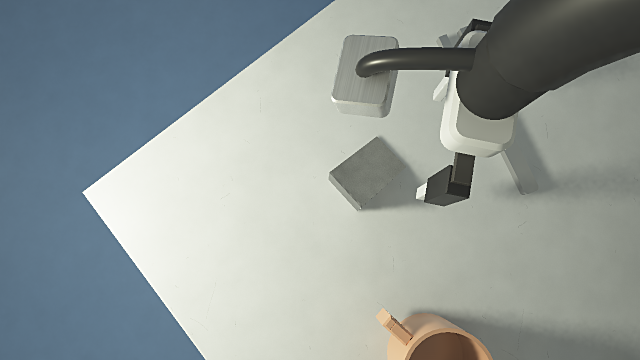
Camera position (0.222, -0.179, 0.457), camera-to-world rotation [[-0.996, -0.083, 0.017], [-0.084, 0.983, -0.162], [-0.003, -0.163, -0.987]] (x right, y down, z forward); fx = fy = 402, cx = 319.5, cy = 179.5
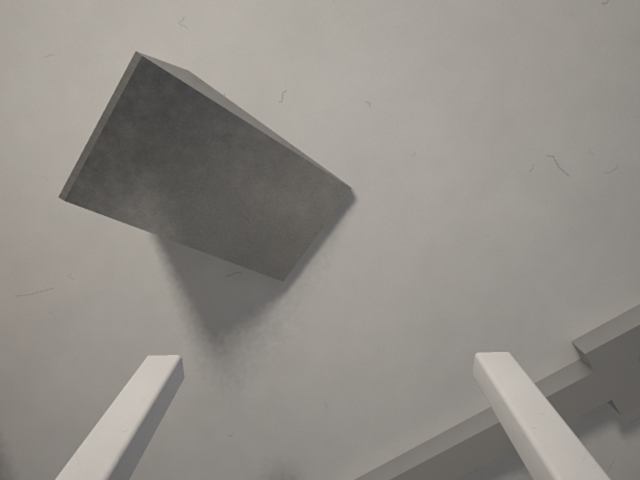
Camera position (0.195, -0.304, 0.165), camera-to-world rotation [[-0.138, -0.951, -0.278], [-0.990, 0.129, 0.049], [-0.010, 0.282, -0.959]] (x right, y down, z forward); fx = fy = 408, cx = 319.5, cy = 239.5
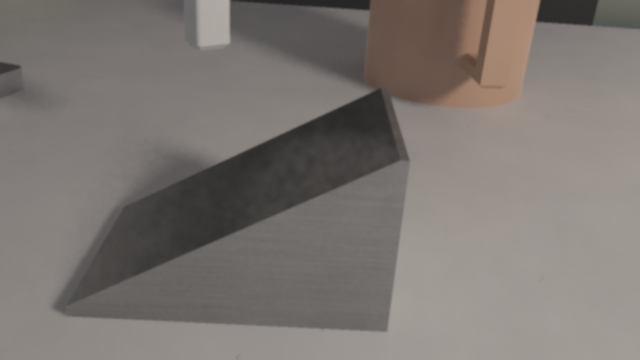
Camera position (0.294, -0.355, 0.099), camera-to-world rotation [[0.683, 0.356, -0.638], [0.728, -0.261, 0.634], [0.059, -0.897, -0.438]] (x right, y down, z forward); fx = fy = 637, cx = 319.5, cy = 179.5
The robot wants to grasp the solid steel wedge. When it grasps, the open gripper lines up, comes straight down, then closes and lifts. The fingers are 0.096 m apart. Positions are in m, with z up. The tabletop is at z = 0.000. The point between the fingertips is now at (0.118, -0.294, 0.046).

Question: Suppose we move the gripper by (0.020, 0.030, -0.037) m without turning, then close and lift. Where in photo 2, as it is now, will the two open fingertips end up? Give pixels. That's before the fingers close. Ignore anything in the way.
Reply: (132, 278) and (364, 276)

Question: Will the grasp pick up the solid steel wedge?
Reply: No.
